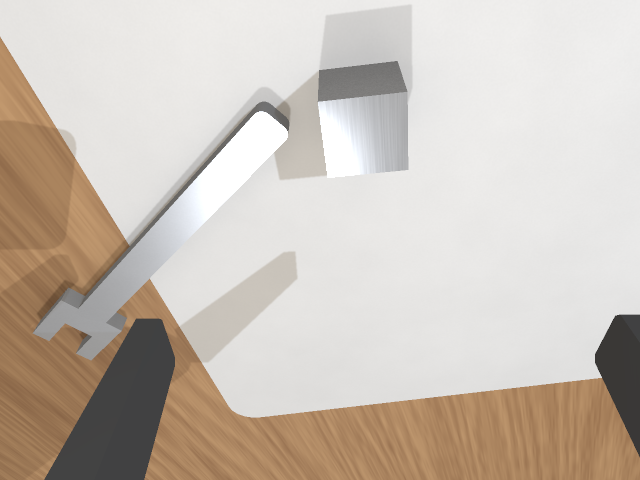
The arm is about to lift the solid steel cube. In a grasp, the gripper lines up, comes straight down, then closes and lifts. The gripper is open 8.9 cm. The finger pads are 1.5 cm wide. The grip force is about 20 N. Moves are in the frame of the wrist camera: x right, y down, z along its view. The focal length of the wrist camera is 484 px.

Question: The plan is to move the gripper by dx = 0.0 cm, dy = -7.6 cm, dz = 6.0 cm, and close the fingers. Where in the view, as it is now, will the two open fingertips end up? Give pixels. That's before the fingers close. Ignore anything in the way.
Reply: (224, 71) and (495, 65)

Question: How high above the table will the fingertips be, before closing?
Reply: 0.9 cm

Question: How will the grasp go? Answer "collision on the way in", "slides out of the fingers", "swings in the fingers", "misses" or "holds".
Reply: holds

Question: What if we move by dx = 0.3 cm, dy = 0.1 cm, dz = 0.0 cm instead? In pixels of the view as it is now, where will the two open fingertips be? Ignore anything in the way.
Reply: (185, 342) and (621, 339)

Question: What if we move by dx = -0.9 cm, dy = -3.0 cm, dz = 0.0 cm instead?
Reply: (126, 192) and (561, 185)
